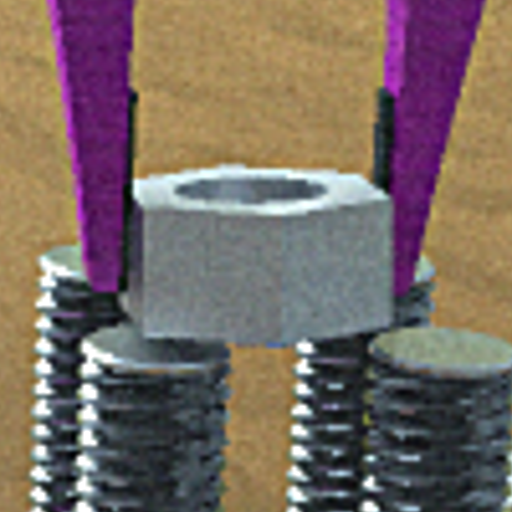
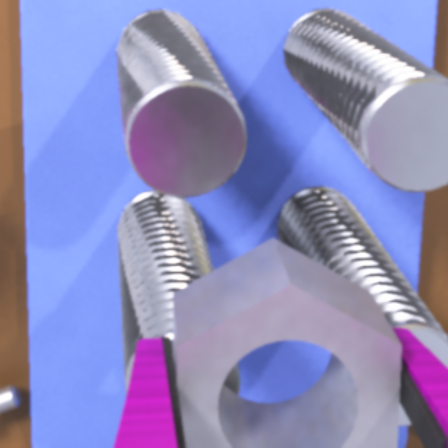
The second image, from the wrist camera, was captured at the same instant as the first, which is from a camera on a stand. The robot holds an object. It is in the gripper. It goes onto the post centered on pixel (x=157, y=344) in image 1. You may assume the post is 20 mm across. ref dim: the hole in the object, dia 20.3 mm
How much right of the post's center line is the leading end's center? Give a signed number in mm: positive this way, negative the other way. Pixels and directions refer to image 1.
12
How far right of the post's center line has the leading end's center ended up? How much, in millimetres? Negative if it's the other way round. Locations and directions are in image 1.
12
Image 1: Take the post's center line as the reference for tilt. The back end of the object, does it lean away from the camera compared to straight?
Yes
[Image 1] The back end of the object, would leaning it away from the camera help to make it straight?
No
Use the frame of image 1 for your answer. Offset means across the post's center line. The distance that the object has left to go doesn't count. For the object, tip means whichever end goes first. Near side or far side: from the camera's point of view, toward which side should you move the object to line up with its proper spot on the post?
Near side
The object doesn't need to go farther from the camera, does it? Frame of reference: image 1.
No, it doesn't.
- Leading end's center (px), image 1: (253, 317)
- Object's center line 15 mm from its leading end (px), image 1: (252, 204)
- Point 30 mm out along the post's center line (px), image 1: (168, 116)
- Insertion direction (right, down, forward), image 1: [-0.03, 0.98, 0.19]
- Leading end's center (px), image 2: (270, 345)
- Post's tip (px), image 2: (183, 386)
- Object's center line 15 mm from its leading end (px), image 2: (285, 398)
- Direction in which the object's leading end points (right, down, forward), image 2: [-0.02, -0.13, 0.99]
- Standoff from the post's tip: 1 mm
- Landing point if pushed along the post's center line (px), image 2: (268, 340)
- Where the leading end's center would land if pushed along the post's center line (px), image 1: (252, 328)
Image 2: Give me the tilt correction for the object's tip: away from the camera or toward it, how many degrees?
Toward the camera, 4°
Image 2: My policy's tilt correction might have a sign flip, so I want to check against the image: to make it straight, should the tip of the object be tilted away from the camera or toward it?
The tip should be tilted toward the camera.
